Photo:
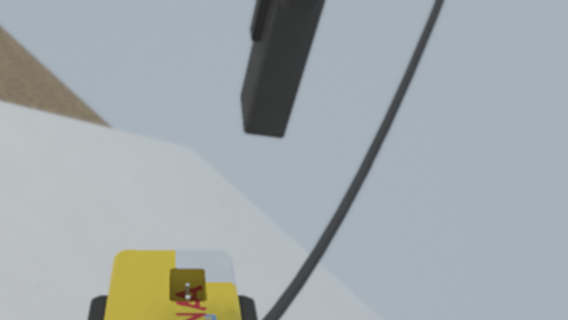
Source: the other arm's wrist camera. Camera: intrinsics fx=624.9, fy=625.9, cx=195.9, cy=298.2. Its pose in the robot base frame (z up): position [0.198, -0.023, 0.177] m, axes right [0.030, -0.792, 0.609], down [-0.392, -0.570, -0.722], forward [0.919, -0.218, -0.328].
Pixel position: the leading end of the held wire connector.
(261, 117)
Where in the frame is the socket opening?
(187, 284)
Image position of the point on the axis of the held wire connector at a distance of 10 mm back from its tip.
(276, 60)
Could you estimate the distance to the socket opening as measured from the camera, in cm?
12.1 cm
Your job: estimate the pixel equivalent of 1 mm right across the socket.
5.2
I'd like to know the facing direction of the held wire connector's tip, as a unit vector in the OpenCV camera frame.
[-0.15, 0.65, 0.74]
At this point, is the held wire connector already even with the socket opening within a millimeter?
no
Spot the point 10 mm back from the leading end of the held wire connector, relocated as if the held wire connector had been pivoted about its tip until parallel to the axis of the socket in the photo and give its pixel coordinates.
(266, 53)
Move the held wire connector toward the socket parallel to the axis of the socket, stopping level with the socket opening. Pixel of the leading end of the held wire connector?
(247, 284)
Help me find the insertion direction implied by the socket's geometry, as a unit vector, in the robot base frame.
[0.20, -0.57, -0.79]
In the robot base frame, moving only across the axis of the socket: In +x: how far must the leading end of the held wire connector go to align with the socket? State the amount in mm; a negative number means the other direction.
-0.8
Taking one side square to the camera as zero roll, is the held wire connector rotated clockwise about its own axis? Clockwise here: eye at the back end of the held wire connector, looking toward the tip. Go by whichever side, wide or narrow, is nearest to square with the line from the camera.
no
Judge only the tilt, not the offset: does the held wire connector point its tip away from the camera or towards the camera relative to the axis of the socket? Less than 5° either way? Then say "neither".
away
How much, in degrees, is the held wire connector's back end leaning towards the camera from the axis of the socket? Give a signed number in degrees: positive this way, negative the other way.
14
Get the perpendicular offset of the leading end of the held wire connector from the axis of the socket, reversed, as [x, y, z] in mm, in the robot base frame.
[-0.8, 9.3, -6.9]
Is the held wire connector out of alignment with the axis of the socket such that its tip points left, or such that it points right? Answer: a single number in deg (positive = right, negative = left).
-8
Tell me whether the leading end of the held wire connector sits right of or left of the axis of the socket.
right
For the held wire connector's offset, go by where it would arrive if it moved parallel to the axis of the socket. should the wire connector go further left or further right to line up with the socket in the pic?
further left
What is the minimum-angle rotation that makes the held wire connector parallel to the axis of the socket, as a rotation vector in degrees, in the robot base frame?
[-8, 10, -9]
